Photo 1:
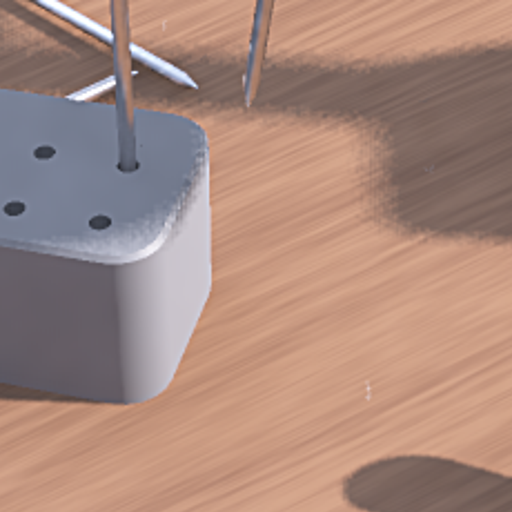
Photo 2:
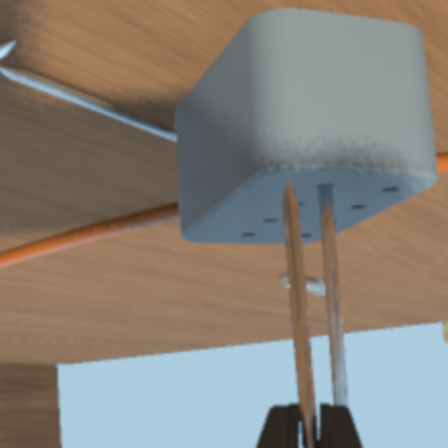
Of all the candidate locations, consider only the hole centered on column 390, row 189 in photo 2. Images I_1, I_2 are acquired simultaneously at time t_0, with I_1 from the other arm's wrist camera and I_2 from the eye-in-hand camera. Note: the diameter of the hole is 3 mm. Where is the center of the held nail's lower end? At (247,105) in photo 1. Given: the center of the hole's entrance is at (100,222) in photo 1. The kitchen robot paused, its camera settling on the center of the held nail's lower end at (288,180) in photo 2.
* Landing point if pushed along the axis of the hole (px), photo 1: (247,125)
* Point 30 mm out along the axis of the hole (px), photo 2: (406,371)
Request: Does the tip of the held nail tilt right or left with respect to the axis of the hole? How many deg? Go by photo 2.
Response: Left, 1 degree
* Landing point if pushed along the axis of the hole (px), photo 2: (287,158)
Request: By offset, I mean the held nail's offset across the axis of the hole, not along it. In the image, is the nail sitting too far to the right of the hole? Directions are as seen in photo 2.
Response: No
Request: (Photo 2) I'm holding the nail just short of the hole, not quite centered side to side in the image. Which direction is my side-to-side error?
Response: Leftward.
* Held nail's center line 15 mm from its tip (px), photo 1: (263,10)
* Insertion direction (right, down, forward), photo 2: [-0.07, -0.99, 0.11]
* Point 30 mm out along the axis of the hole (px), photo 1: (86,28)
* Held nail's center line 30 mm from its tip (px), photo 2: (306,391)
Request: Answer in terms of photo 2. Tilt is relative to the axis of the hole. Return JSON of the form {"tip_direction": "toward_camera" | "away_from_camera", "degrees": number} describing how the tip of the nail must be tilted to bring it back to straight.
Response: {"tip_direction": "toward_camera", "degrees": 8}
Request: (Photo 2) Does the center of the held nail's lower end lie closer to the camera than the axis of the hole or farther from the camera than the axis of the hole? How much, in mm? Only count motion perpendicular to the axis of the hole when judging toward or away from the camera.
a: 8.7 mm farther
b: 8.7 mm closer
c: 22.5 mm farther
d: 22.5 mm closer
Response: d
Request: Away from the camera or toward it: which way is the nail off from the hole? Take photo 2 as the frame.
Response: toward
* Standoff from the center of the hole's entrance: 3.2 mm
